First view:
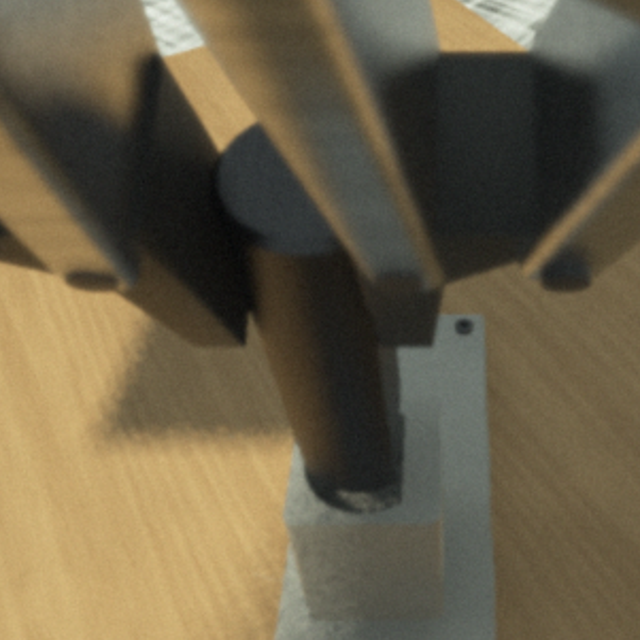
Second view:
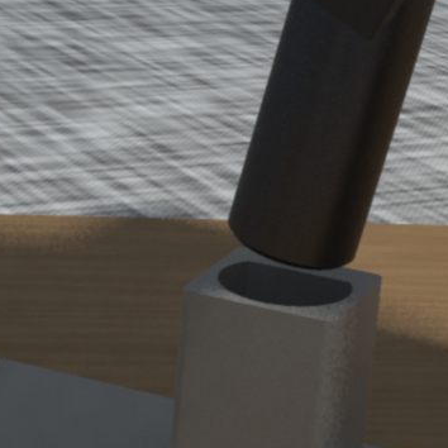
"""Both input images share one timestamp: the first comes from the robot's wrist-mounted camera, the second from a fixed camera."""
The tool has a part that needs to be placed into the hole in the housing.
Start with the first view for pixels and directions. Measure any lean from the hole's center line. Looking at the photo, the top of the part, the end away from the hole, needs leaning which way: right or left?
right
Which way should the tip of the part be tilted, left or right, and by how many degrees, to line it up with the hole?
Left, 2 degrees
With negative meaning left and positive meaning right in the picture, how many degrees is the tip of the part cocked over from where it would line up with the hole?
2°
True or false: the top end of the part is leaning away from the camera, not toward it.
False
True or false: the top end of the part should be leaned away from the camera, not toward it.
True
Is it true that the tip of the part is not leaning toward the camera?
Yes
